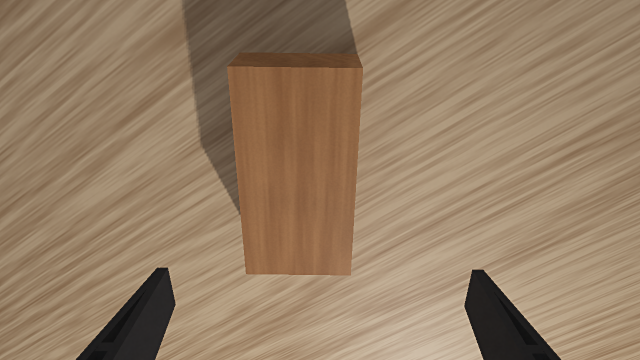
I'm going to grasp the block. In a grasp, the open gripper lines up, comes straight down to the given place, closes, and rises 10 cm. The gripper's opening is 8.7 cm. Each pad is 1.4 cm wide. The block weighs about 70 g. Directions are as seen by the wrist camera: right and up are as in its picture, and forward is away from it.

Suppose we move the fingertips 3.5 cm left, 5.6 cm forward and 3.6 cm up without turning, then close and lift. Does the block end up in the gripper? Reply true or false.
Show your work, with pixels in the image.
Open fingertips: (137, 169) and (339, 170)
Their height above the table: 1.4 cm
Way in: a finger hits the block at (348, 198).
Answer: false

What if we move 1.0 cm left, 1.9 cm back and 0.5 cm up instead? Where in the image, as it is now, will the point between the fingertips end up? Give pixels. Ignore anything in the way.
(279, 287)

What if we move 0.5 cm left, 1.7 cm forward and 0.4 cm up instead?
(304, 263)

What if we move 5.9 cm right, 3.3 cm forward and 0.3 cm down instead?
(476, 271)
